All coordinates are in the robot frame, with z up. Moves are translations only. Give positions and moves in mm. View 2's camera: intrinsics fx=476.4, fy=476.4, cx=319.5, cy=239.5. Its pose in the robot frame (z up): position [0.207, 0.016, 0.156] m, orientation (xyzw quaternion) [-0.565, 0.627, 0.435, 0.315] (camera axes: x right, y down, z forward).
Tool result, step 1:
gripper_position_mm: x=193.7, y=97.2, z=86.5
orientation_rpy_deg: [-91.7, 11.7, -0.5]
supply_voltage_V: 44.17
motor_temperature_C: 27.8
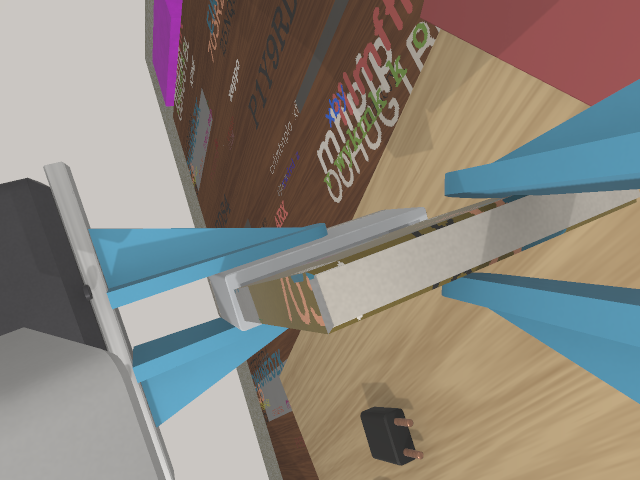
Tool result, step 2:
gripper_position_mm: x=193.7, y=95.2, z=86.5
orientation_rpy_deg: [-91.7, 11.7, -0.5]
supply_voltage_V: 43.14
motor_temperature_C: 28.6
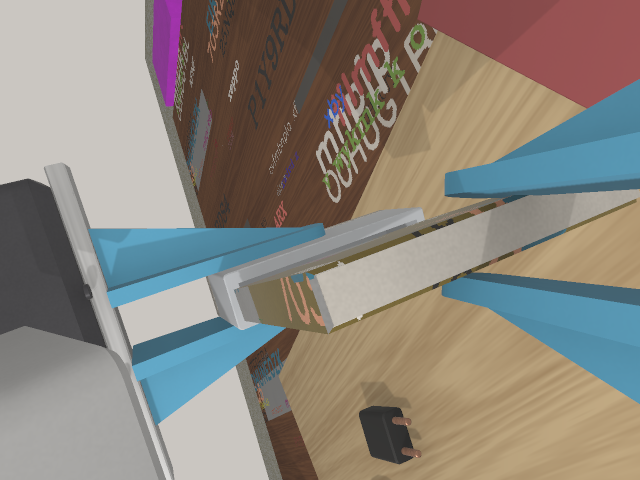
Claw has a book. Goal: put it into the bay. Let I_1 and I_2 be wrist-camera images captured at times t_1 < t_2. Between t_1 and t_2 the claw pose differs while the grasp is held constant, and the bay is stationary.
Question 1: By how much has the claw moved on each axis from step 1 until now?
x=0.0, y=-2.0, z=0.0

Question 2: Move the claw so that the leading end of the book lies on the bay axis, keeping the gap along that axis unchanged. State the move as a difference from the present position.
x=0.2, y=0.0, z=-3.5
